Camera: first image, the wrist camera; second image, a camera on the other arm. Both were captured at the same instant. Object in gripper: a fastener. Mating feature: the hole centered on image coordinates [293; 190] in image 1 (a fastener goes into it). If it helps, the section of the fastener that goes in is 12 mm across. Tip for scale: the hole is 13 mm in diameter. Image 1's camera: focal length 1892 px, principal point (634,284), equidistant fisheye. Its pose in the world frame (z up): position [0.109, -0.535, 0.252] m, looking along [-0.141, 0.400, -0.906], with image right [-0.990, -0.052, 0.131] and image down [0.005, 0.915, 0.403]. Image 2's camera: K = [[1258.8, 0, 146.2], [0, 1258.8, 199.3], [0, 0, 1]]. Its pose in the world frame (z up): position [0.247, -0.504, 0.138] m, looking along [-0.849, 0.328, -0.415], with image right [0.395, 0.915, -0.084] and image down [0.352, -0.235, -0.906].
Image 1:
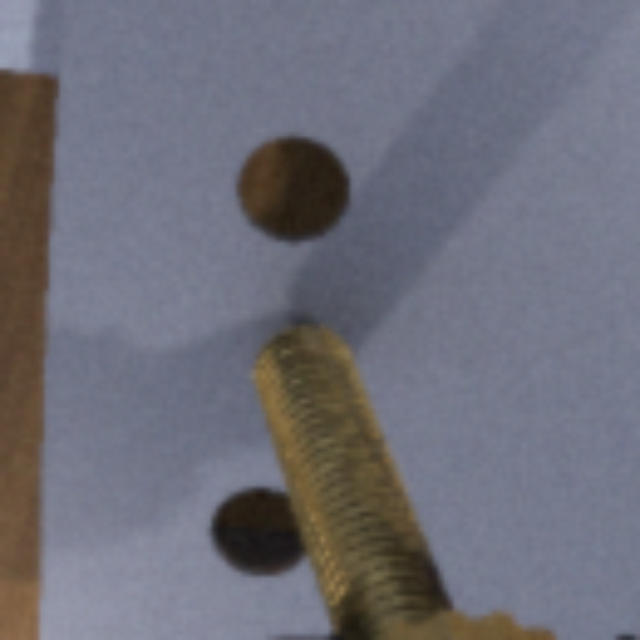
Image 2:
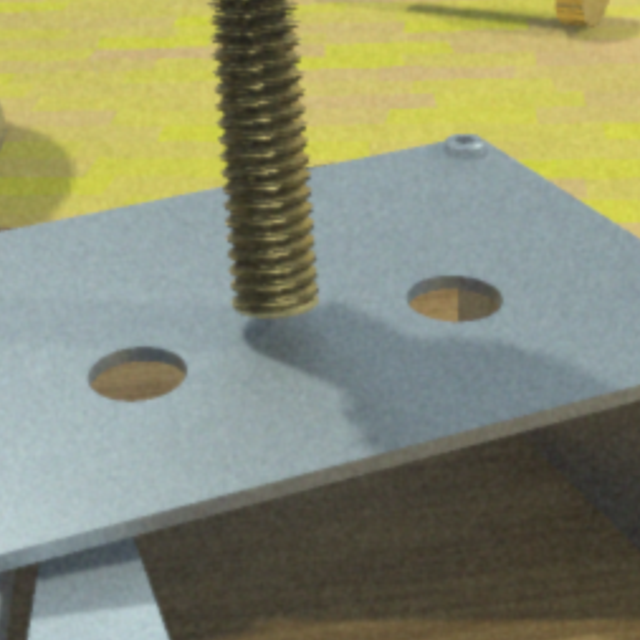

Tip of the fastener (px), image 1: (302,367)
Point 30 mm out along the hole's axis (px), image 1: (283,298)
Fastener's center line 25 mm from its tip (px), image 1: (344,485)
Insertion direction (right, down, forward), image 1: [-0.13, -0.40, 0.91]
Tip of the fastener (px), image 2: (275,305)
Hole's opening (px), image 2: (137,373)
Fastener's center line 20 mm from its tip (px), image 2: (264,158)
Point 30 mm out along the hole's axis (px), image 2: (115,158)
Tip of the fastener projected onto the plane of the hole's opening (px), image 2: (276,327)
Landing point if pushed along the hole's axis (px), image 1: (302,354)
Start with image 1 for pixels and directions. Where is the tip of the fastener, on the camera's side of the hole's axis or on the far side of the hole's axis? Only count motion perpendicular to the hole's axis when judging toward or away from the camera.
Far side
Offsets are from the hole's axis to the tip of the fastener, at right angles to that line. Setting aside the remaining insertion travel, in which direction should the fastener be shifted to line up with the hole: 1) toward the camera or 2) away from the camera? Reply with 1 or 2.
1
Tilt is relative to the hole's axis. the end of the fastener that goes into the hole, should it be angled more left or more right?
right
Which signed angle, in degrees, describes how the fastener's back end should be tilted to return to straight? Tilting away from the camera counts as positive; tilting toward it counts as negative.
-3°
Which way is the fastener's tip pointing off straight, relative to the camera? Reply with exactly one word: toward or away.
toward
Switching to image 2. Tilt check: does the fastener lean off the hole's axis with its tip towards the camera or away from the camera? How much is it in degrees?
12 deg towards
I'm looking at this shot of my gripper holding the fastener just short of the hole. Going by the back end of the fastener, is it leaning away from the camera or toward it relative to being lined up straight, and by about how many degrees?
Away from the camera, 12°
